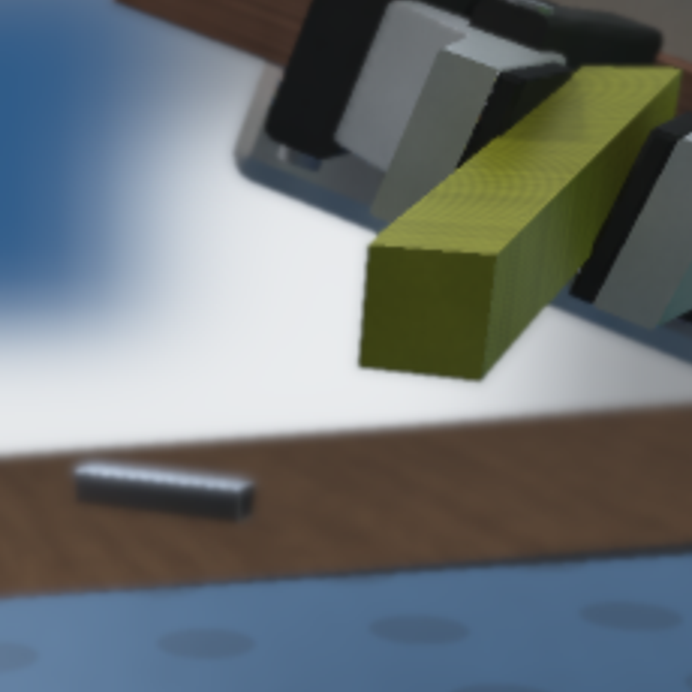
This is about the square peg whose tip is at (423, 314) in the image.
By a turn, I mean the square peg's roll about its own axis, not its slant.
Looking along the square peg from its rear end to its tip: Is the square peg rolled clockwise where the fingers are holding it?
yes
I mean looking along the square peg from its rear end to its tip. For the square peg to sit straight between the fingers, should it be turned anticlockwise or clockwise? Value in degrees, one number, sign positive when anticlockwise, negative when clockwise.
+18
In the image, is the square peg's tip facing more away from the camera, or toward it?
toward
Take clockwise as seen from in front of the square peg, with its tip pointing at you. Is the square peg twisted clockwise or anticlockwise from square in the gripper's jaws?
anticlockwise
